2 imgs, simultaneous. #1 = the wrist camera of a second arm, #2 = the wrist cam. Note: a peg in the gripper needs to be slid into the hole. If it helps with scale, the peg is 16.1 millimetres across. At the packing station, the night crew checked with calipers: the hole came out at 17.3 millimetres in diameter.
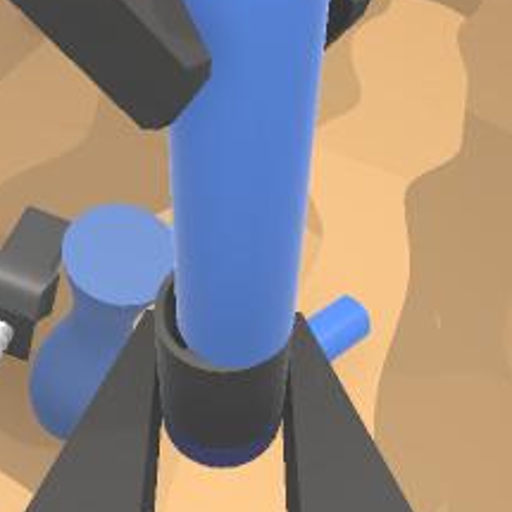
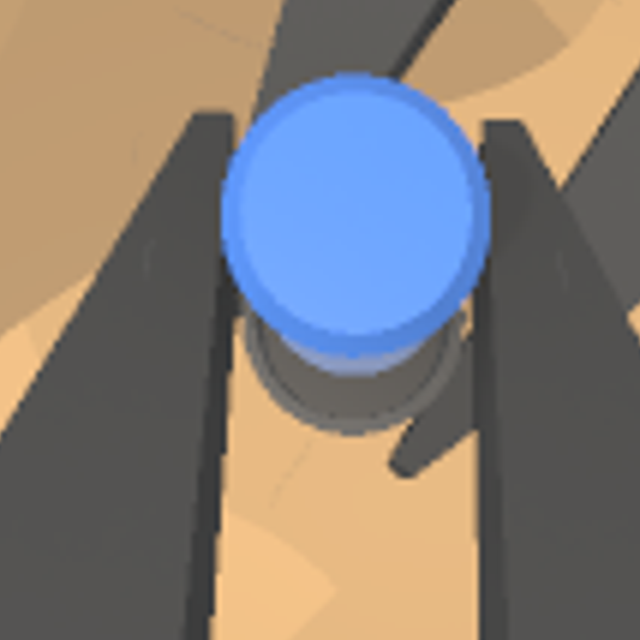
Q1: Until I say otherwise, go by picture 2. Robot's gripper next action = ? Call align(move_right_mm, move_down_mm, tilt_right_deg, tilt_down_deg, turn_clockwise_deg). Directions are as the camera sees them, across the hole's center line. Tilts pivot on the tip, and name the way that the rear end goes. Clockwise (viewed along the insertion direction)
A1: align(-0.1, 3.0, 0, 0, 0)
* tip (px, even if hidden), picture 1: [235, 318]
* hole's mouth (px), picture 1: [223, 307]
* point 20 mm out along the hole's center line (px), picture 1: [225, 213]
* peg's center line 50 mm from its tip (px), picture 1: [244, 24]
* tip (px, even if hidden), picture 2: [354, 276]
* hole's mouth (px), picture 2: [353, 313]
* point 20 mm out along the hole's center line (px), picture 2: [353, 301]
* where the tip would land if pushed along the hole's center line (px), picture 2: [354, 277]
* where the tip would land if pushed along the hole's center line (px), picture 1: [235, 323]
